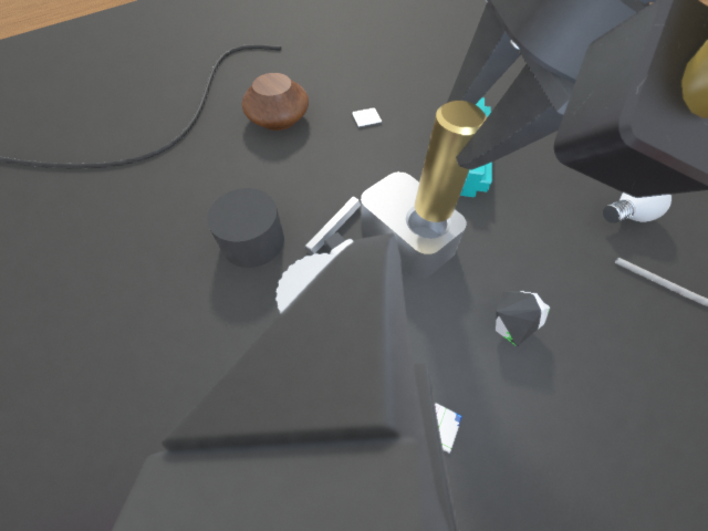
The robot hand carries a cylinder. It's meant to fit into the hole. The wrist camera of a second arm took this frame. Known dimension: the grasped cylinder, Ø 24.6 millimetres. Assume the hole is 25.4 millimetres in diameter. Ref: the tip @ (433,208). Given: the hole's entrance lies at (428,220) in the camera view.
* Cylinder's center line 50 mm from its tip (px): (453,144)
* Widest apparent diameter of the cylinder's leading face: 33 px
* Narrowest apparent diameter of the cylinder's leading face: 24 px
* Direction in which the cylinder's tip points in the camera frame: [-0.03, 0.54, 0.84]
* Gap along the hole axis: 11.2 mm
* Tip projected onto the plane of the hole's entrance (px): (430,220)
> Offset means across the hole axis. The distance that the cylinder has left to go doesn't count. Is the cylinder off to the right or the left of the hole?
It's off to the right.
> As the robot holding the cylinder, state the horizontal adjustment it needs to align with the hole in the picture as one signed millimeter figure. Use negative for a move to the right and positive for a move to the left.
+1.2 mm
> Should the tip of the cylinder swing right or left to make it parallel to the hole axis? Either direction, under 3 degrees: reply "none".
none
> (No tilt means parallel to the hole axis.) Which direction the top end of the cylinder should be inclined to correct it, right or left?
It should be inclined to the left.
